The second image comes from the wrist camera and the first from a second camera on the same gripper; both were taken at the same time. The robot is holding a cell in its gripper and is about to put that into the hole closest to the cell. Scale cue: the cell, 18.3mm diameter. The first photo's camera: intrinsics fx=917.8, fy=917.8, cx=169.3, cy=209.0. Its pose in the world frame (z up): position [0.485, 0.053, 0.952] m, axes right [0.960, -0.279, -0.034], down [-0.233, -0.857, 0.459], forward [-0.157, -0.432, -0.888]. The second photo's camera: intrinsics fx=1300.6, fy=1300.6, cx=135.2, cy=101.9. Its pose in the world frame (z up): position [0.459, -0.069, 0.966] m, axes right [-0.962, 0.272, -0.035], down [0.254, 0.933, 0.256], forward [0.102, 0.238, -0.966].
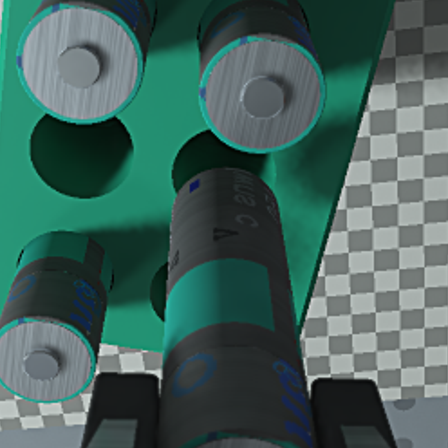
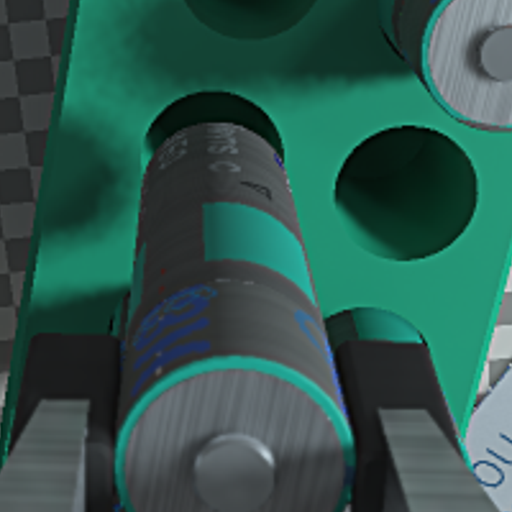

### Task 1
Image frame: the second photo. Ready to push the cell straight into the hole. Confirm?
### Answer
Yes. It's lined up and straight, so guide it straight in.
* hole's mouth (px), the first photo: (223, 175)
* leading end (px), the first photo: (225, 215)
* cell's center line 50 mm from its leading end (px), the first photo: (234, 406)
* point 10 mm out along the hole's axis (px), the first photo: (224, 199)
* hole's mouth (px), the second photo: (212, 159)
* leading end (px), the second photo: (215, 192)
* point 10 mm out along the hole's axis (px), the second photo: (214, 183)
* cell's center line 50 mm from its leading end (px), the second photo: (227, 378)
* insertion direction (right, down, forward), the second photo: [0.03, -0.26, 0.97]
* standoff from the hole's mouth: 15 mm
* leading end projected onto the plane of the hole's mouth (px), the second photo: (212, 156)
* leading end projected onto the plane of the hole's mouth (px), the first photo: (223, 177)
